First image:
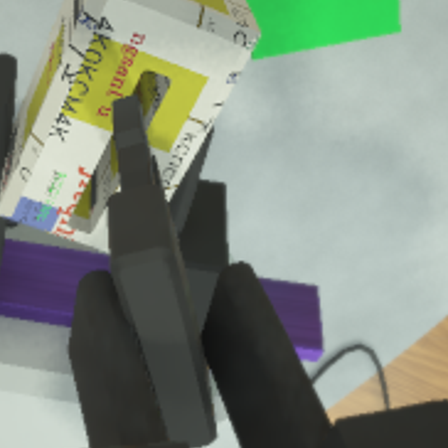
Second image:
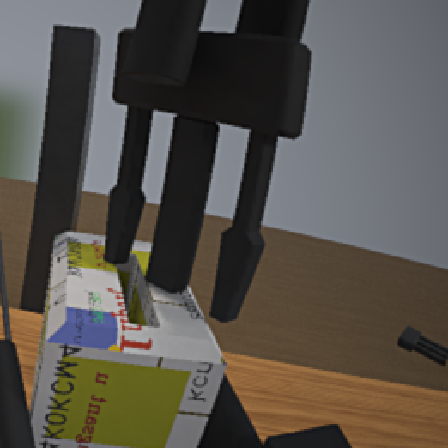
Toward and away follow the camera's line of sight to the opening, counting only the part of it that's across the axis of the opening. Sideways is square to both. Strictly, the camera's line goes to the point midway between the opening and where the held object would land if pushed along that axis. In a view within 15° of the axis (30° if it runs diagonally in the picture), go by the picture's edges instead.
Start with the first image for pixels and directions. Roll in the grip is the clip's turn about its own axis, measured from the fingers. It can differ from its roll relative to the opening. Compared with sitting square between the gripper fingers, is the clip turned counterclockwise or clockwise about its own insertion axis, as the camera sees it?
Counterclockwise
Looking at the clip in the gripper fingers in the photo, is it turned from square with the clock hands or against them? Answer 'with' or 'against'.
against
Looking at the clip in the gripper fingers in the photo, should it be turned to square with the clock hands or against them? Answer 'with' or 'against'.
with
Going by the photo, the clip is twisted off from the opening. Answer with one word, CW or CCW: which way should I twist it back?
CW
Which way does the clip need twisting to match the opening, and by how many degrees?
Clockwise, 39°
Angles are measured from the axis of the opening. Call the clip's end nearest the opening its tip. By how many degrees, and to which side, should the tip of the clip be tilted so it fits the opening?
2° to the right
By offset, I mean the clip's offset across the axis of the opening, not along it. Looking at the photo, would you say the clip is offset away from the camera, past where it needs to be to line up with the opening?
Yes
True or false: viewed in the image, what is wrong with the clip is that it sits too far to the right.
True
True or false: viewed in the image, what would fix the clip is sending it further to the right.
False
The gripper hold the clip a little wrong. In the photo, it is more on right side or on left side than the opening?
Right side
